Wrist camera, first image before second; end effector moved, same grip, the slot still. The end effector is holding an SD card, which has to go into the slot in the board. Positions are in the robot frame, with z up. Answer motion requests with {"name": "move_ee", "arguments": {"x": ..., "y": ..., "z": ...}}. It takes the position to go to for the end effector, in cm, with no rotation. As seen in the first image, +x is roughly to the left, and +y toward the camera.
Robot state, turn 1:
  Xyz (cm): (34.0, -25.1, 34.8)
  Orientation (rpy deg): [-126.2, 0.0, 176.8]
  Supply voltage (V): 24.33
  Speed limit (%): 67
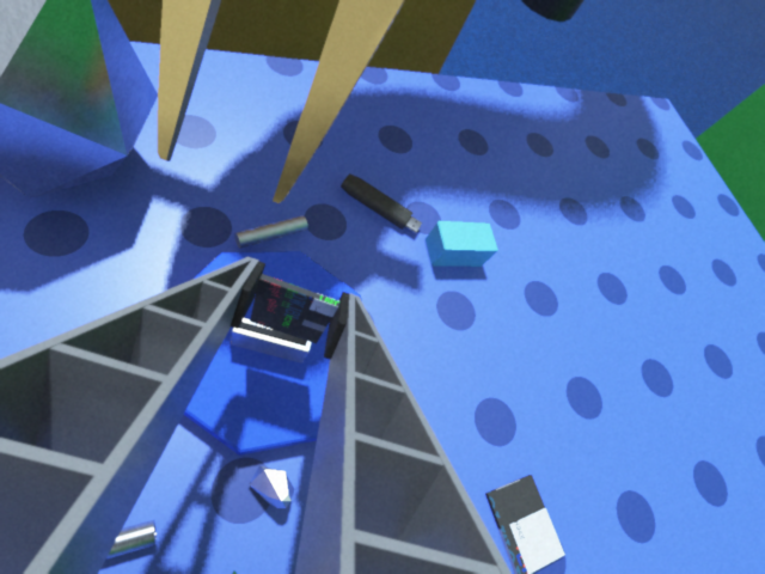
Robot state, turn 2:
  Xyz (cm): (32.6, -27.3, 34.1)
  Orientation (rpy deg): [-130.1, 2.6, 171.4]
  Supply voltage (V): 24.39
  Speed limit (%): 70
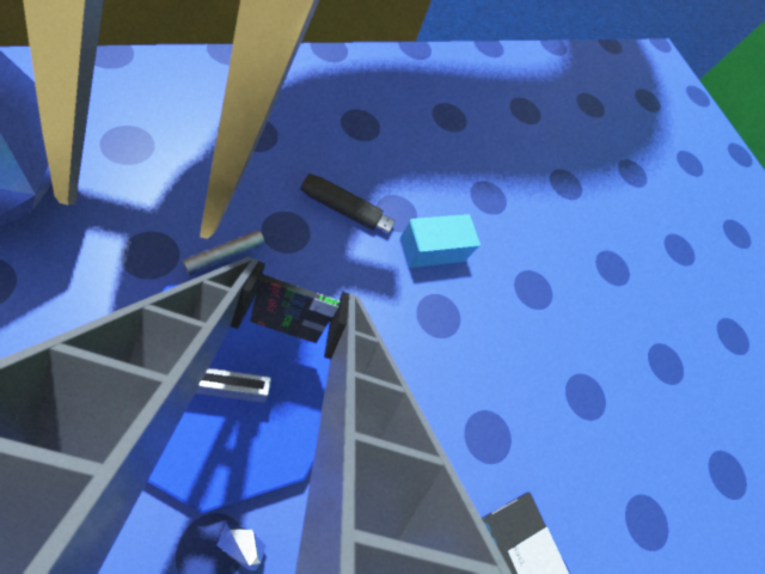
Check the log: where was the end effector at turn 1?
(34.0, -25.1, 34.8)
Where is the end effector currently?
(32.6, -27.3, 34.1)
